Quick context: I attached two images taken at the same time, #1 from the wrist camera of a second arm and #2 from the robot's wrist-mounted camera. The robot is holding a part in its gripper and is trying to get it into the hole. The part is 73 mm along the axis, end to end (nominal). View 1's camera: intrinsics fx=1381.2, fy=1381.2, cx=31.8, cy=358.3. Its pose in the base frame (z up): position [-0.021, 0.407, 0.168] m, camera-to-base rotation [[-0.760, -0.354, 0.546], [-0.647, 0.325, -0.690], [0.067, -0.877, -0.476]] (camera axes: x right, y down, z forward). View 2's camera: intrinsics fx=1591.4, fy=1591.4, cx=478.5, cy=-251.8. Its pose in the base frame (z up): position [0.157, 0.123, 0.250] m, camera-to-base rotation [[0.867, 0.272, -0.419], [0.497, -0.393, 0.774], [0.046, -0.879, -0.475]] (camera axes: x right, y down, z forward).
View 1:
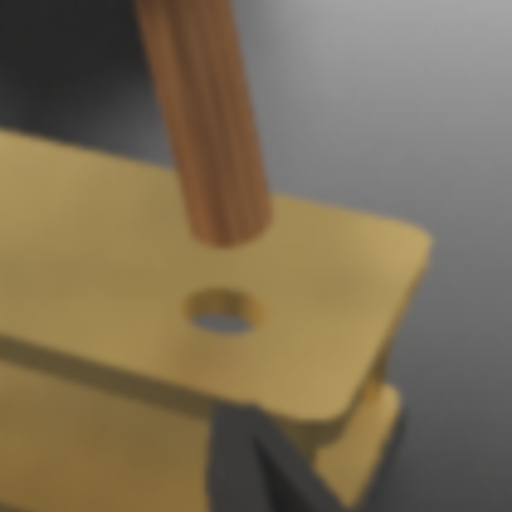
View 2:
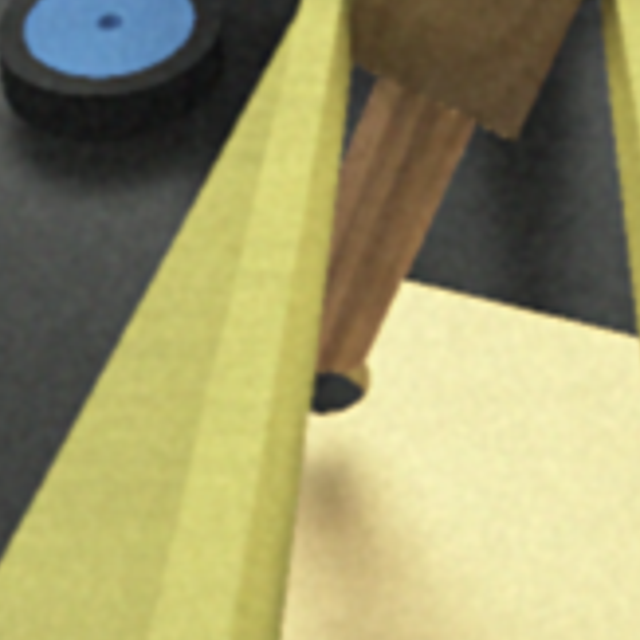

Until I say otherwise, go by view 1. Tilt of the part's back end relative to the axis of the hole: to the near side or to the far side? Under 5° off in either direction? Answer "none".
none

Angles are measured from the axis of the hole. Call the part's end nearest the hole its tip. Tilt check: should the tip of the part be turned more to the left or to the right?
left

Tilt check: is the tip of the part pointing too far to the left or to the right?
right

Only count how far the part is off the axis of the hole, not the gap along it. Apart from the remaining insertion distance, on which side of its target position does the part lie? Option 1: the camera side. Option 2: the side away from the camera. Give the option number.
2

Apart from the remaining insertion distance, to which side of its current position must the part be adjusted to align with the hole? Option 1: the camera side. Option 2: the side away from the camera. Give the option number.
1
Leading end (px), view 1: (233, 231)
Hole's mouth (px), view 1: (223, 310)
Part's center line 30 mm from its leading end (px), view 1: (192, 43)
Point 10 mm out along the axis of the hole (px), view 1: (230, 253)
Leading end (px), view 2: (322, 339)
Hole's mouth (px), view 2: (322, 377)
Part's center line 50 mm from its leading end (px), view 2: (462, 20)
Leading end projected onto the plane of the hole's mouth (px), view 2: (318, 406)
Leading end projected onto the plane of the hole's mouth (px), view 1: (226, 293)
